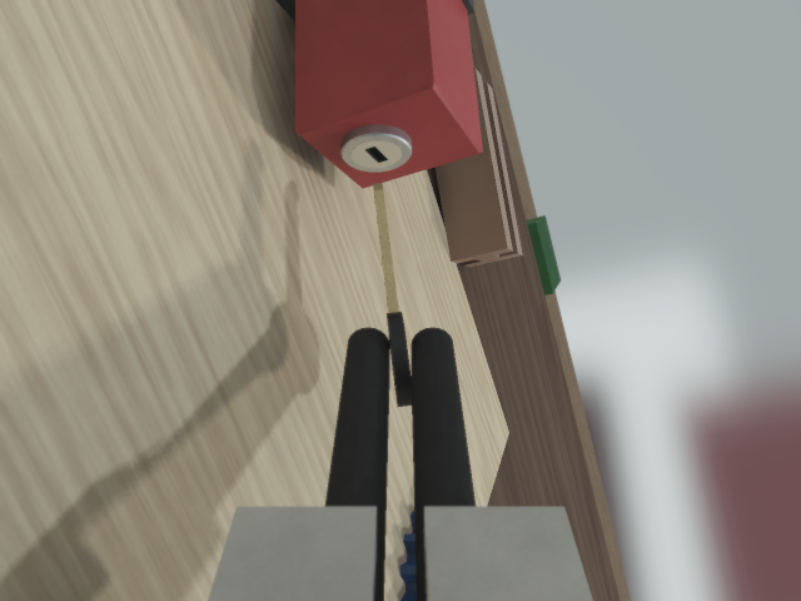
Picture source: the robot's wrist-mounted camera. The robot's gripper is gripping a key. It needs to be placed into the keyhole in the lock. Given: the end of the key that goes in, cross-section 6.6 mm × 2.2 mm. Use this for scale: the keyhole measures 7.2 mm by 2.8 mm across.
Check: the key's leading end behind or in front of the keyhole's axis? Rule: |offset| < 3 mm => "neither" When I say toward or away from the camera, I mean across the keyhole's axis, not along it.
neither

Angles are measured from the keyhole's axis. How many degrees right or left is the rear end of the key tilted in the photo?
3.8° right.

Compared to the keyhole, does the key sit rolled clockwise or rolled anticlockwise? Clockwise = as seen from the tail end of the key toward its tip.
clockwise

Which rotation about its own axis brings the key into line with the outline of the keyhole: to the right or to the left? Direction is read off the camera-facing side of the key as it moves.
left
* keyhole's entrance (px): (376,154)
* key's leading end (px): (377,185)
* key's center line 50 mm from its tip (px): (403,387)
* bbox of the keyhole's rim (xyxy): [364, 146, 388, 162]
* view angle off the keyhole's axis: 58.1°
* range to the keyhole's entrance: 16.2 cm
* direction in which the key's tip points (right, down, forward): [-0.12, -0.94, 0.32]
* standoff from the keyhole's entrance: 8.7 mm
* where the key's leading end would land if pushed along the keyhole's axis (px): (376,154)
